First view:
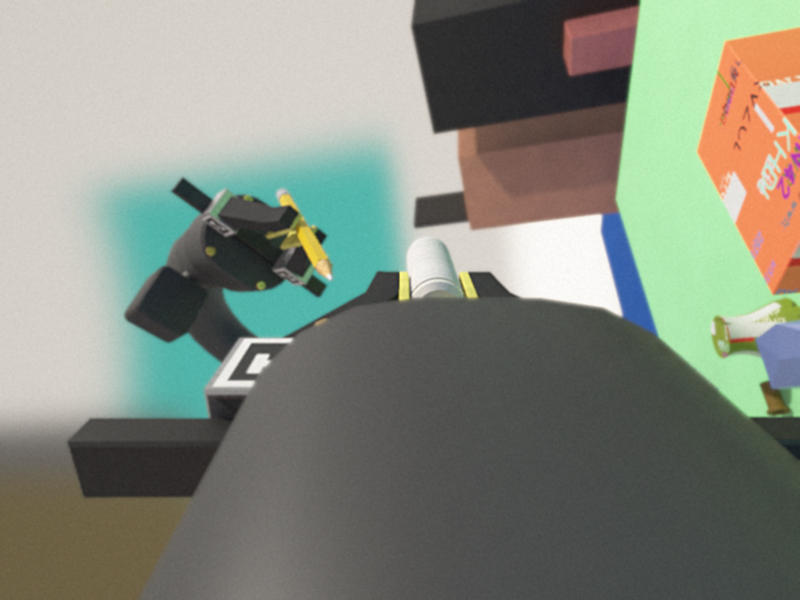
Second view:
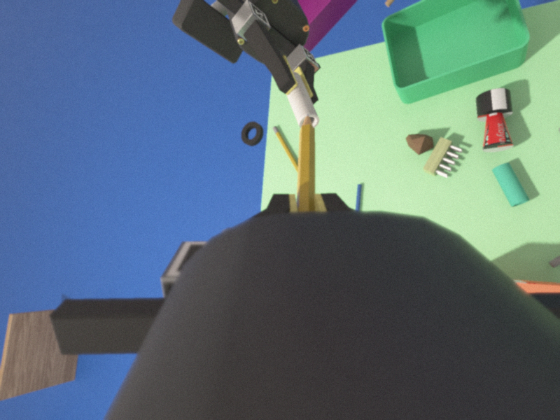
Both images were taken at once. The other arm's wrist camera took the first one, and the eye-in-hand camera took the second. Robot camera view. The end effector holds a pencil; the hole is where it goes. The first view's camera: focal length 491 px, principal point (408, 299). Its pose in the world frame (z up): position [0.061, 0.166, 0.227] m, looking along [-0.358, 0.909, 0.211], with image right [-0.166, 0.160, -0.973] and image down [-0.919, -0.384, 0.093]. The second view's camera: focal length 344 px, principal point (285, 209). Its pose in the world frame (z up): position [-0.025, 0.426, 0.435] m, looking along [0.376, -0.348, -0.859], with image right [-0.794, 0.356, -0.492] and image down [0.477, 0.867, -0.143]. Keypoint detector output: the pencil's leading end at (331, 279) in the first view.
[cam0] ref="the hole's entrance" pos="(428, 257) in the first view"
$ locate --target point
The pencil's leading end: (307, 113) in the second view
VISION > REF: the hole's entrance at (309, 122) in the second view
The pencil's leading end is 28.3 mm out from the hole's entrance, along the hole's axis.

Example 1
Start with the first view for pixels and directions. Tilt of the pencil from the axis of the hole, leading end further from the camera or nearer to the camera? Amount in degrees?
Further, 2.5 degrees
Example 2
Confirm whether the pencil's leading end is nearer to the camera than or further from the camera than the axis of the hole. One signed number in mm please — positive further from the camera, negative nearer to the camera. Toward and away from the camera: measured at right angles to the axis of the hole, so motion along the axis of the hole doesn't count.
22.3
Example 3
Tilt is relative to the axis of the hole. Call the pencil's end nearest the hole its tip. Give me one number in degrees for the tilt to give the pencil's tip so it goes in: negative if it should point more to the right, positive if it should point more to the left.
+20.8°
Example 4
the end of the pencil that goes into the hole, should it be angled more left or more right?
left
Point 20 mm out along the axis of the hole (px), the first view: (425, 241)
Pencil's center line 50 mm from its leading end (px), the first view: (306, 236)
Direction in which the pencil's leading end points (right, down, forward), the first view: [0.36, 0.43, -0.83]
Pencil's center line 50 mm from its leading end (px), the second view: (306, 187)
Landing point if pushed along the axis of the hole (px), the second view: (291, 76)
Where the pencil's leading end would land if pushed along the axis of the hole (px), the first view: (320, 308)
